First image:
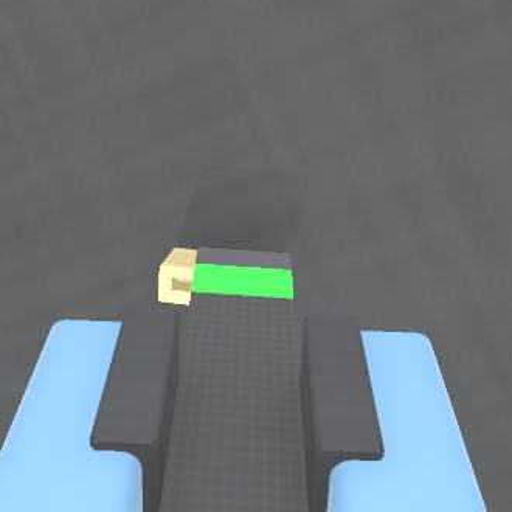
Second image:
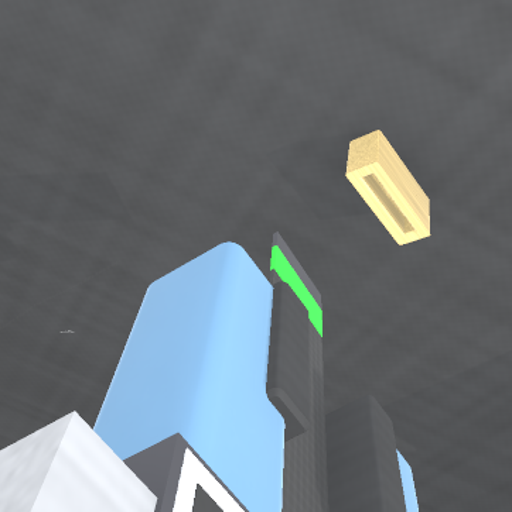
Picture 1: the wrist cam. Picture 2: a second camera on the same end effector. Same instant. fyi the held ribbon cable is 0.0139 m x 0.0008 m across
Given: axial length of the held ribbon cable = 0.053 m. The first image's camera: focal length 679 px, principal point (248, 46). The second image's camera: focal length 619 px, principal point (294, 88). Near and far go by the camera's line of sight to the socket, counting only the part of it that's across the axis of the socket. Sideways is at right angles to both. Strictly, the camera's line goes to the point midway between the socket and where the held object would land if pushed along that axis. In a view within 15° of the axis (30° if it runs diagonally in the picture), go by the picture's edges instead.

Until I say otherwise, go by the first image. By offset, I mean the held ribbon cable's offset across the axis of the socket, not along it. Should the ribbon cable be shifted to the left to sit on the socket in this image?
Yes
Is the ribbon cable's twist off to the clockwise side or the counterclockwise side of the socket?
clockwise
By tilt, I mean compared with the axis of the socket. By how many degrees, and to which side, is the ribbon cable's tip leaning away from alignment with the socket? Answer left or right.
14 degrees, left
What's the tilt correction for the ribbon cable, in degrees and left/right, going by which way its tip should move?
14° right
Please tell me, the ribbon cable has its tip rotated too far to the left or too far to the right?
Too far to the left.
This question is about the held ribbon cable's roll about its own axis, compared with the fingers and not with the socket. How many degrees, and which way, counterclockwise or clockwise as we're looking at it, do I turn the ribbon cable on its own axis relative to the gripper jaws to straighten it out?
2 degrees counterclockwise
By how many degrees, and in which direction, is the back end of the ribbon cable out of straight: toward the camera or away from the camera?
11°, away from the camera
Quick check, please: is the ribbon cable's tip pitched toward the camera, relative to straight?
Yes
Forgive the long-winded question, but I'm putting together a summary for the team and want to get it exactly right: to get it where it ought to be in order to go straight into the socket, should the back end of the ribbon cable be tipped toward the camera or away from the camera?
Toward
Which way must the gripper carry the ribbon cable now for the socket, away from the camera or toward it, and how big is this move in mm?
Away from the camera, 14.3 mm.
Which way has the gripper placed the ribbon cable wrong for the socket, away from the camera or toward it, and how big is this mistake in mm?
Toward the camera, 14.3 mm.
